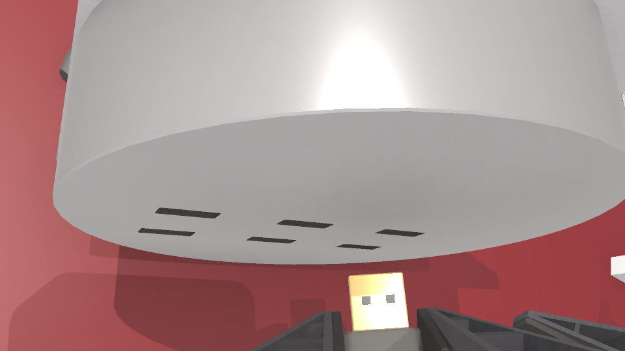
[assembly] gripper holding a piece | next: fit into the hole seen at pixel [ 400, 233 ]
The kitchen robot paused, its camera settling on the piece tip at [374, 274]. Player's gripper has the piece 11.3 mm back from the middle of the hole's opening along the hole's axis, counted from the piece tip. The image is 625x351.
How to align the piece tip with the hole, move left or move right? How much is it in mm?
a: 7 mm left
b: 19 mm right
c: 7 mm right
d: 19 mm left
c
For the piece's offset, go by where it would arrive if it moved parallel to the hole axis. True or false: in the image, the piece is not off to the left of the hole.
False
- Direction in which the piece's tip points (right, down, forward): [-0.06, -0.94, 0.33]
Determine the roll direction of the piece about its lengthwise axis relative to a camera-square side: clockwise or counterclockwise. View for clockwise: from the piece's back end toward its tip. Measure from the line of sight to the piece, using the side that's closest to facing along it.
Clockwise
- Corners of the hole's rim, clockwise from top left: [373, 233], [385, 229], [426, 233], [413, 236]
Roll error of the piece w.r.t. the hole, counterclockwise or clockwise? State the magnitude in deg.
Counterclockwise, 30 degrees
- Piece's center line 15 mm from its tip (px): [381, 344]
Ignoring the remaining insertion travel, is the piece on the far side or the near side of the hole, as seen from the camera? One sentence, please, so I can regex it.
It is on the near side.
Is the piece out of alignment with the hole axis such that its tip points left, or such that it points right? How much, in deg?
Left, 2 degrees
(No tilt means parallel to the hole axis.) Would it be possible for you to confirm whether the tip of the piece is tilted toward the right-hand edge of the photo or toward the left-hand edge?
It is tilted toward the left-hand edge.
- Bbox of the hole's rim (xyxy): [373, 229, 426, 236]
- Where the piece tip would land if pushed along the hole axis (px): [371, 226]
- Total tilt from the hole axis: 2 degrees
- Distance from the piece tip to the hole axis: 12 mm
